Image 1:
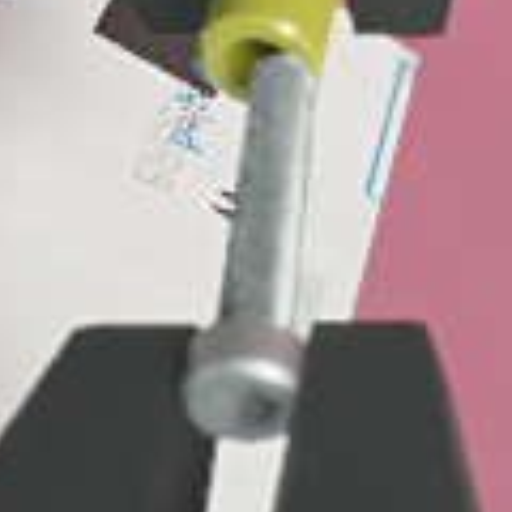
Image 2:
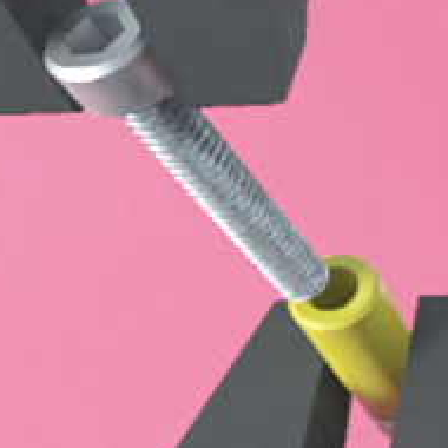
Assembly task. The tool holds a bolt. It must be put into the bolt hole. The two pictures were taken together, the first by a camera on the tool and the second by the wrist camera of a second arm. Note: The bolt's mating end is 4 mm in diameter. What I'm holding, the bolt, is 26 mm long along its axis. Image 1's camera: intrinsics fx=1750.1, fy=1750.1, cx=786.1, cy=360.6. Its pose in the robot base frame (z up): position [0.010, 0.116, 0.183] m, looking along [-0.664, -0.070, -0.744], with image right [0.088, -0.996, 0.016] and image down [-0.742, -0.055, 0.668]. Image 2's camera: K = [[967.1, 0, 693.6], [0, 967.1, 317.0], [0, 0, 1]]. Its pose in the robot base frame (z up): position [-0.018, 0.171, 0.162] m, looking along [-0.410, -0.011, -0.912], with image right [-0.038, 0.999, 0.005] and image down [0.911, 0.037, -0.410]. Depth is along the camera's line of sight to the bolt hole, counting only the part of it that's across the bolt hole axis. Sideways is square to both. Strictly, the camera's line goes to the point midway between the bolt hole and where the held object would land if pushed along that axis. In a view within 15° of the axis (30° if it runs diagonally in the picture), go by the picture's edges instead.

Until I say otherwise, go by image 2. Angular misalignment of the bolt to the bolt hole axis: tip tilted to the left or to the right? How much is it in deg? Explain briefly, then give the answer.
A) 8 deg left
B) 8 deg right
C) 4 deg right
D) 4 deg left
Tip at (305, 281)
20 mm back along its center line: (160, 111)
If it were straight, that would be at (186, 108)
The difference has a component of 23.7 px to the left
At about 17.22 px/mm, that's 23.7 / 17.22 = 1.4 mm
Its tail end leans asin(1.4 / 20) = 4° that way, so its tip points to the right
=> C
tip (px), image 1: (285, 79)
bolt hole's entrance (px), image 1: (259, 66)
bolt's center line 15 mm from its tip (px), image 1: (263, 251)
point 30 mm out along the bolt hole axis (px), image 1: (157, 449)
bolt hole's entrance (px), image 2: (332, 288)
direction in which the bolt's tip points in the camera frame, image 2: [0.10, 0.49, 0.87]
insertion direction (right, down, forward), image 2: [0.02, 0.50, 0.87]
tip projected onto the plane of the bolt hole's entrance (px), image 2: (311, 289)
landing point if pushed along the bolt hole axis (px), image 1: (288, 66)

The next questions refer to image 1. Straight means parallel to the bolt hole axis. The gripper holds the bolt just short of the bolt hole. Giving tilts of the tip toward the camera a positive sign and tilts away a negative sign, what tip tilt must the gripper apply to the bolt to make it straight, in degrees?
+2°

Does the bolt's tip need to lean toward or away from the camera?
It needs to lean toward the camera.
